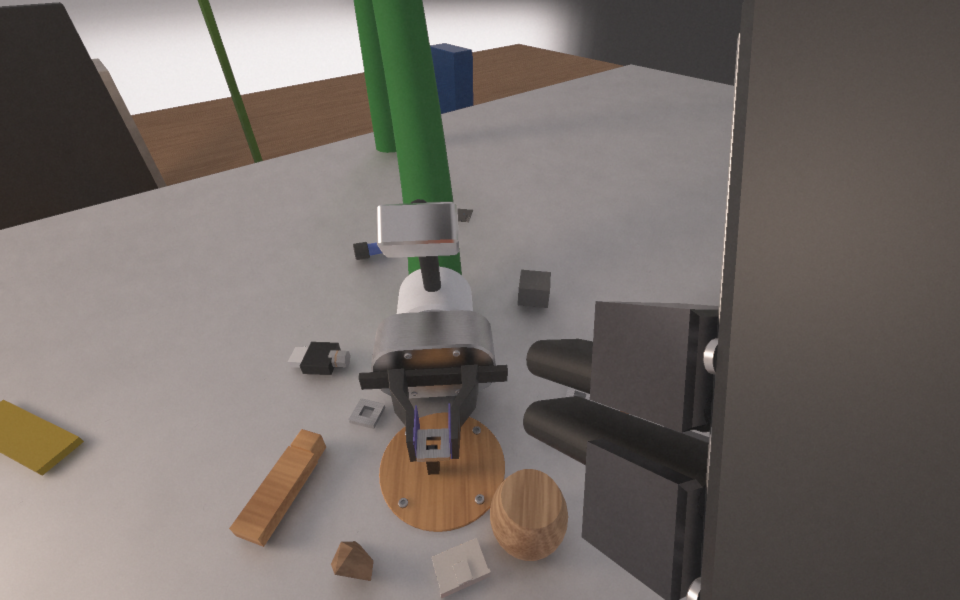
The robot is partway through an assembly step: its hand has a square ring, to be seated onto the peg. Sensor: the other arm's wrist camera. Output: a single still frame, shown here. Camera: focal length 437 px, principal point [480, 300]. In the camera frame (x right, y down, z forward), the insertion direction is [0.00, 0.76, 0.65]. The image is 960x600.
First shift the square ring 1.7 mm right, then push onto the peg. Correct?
No. That move goes the wrong way. Tilt the square ring's tail end 3° left, pivoting on its bottom. Shift the square ring 1.7 mm left. Then guide it straight on.
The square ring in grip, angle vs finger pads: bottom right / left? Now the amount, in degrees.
Hard to tell from this view: probably between 11° left and 24° right. A closer look or another angle would help.
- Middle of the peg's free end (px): [431, 448]
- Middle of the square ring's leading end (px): [433, 446]
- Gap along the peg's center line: 1.6 mm
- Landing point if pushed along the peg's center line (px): [433, 448]
